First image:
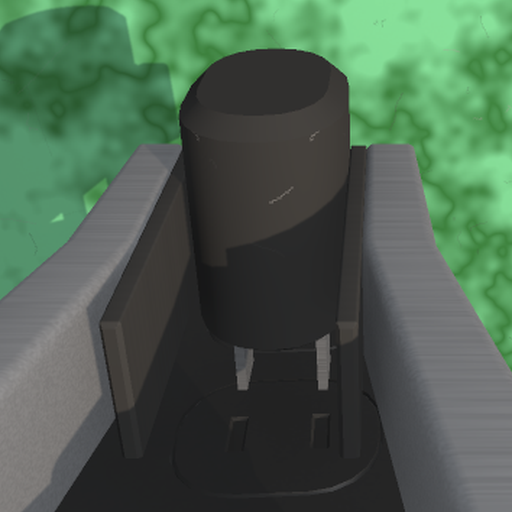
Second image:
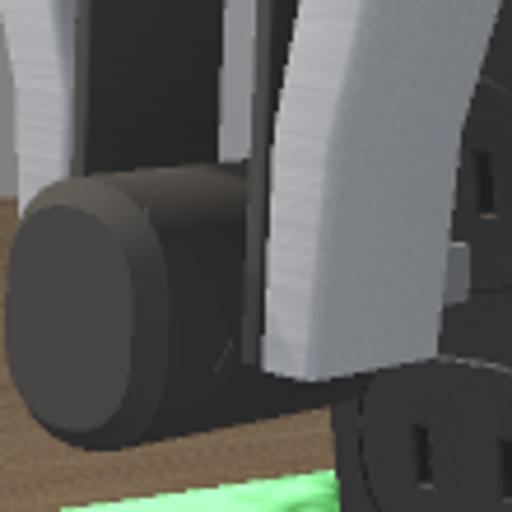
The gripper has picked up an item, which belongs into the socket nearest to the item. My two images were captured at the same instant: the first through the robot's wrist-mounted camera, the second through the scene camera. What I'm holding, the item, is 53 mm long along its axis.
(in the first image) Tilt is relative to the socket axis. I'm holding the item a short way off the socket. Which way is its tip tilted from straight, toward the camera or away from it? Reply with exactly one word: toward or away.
away

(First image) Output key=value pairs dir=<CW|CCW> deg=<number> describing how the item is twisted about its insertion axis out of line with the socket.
dir=CW deg=2.9

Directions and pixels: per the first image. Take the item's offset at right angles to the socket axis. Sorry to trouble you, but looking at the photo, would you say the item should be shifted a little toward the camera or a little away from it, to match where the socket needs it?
toward

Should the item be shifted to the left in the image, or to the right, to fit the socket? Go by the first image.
It should be shifted to the left.

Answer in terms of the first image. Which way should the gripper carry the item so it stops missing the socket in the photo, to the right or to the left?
It should carry it to the left.

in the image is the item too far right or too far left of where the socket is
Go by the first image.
too far right
